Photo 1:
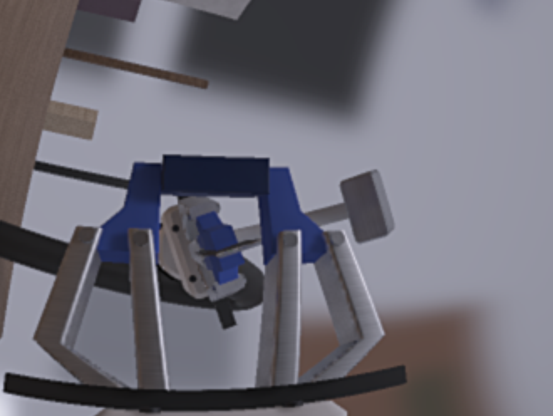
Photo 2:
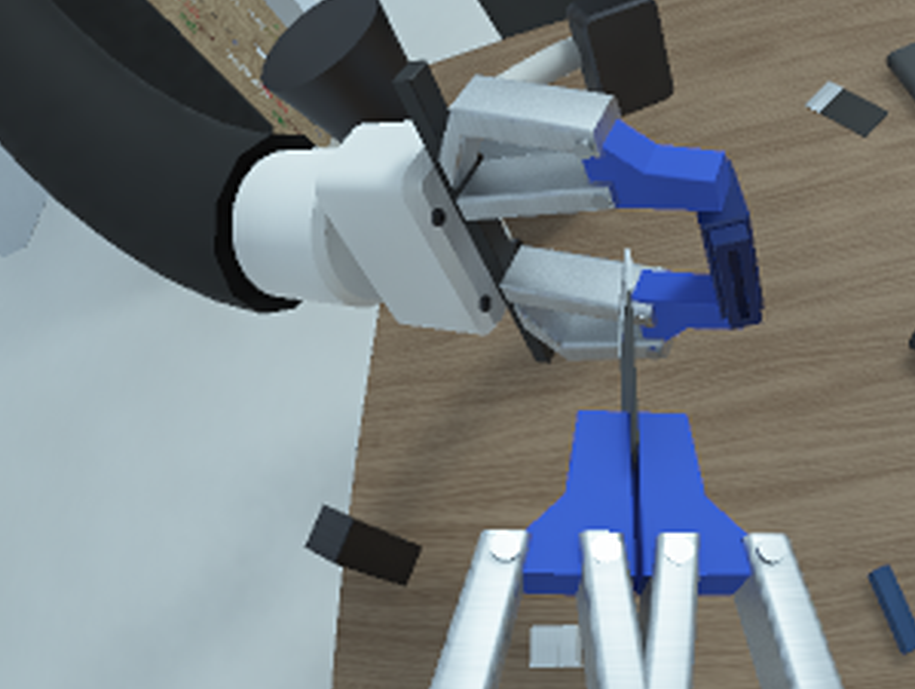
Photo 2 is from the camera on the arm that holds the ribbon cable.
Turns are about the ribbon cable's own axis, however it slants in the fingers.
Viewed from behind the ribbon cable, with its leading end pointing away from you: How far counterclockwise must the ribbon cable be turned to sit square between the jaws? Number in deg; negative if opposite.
-3
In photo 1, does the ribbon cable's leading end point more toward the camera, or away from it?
Toward
